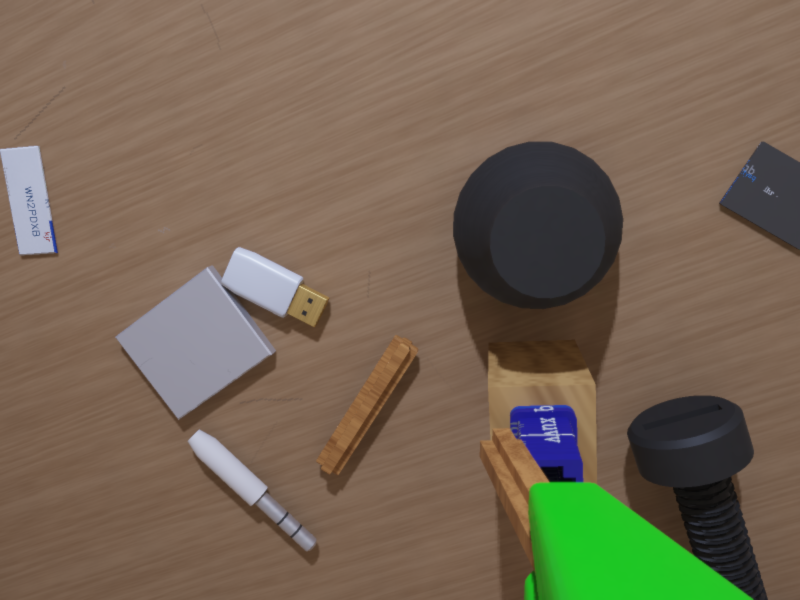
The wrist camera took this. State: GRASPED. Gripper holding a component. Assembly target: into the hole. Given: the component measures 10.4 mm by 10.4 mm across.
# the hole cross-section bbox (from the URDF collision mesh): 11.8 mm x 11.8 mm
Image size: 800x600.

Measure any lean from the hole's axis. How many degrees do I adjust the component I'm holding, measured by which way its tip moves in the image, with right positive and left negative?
12°
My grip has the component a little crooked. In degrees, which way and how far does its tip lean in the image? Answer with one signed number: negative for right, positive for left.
12°
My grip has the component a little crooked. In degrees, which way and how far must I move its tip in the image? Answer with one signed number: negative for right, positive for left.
-12°
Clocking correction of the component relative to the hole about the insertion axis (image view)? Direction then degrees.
CCW 4 deg
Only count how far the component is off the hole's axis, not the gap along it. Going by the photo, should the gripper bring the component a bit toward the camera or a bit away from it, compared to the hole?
A bit away from the camera, 13.5 mm.
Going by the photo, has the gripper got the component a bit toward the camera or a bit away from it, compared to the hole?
A bit toward the camera, 13.5 mm.
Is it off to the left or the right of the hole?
left
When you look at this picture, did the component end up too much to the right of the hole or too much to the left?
left
